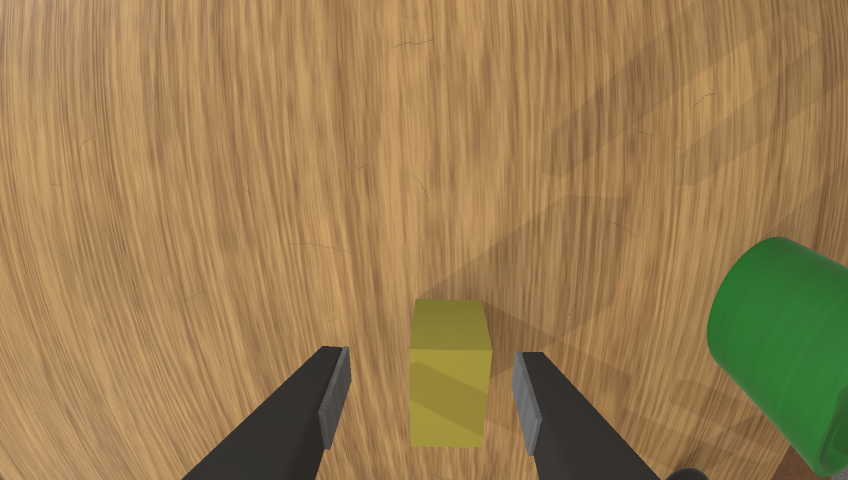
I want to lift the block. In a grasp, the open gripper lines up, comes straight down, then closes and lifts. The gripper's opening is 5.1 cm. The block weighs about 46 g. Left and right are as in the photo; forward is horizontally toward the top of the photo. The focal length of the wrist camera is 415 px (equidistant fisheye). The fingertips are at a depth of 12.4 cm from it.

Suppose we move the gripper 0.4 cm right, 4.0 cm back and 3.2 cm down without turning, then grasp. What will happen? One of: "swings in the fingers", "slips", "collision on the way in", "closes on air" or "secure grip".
secure grip

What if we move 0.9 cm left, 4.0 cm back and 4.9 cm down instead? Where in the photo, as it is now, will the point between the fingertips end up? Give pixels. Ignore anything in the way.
(413, 378)
